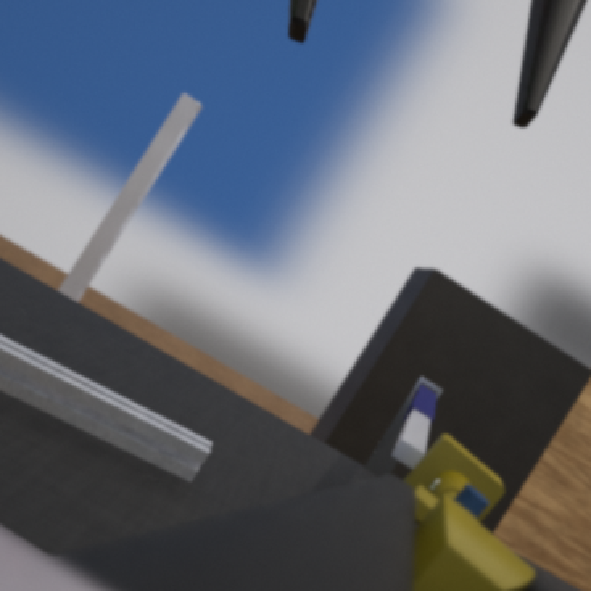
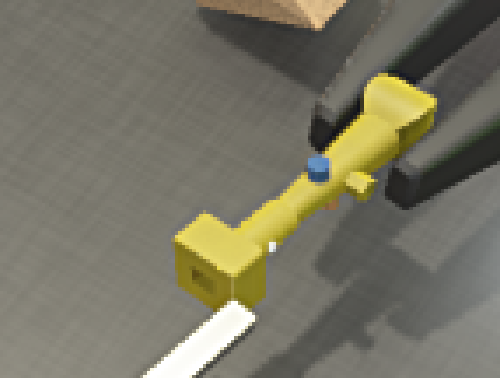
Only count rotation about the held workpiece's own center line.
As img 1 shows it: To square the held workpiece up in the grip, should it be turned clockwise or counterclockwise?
Counterclockwise
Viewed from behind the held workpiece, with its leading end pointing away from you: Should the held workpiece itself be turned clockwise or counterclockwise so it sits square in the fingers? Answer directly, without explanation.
Counterclockwise
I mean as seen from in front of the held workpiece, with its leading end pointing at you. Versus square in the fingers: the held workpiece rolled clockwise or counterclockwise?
Counterclockwise
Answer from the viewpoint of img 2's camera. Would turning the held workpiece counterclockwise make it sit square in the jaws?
No
